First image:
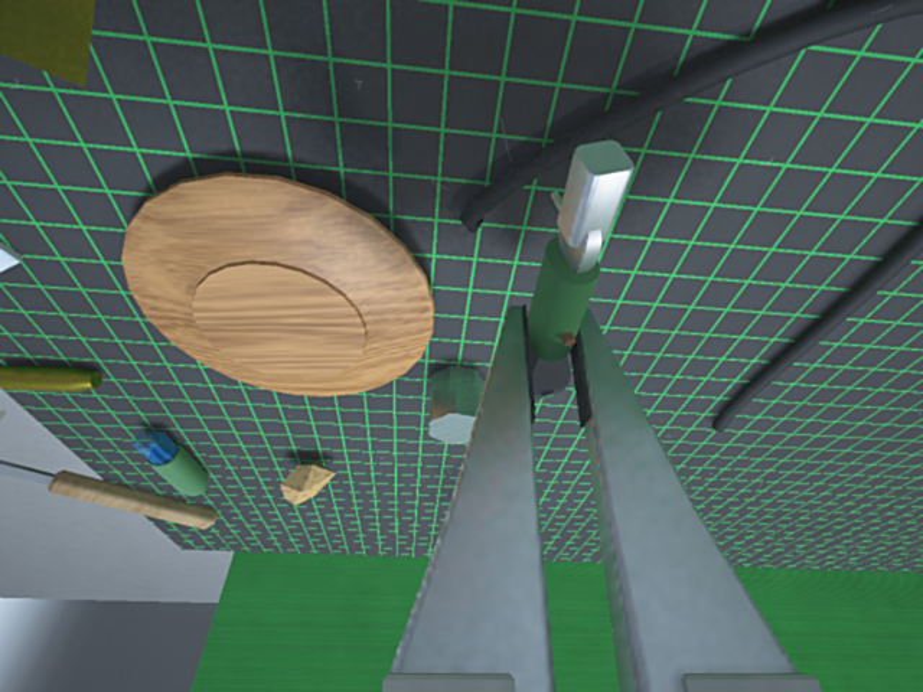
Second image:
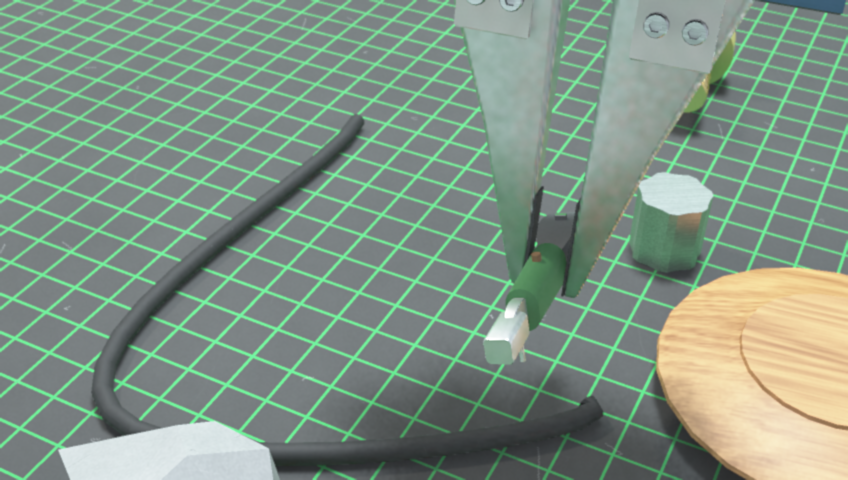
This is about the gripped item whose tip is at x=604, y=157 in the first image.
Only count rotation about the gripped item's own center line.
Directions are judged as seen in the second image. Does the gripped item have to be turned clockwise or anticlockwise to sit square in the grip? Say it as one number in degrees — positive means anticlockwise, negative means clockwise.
-15.1

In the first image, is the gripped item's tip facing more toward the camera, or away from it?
Toward

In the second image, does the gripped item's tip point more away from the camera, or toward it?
Toward
